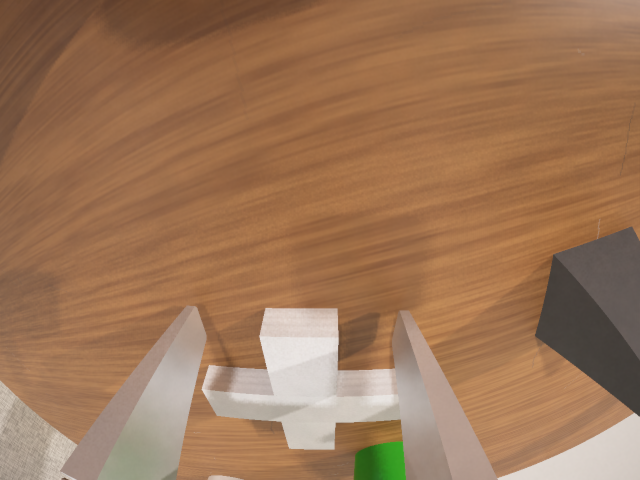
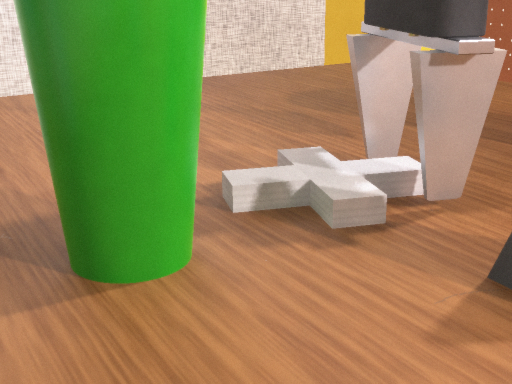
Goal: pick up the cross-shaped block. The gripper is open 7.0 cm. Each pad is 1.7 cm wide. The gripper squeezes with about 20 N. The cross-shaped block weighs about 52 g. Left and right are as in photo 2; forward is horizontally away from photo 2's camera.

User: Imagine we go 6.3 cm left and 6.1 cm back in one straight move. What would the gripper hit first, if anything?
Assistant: The cross-shaped block
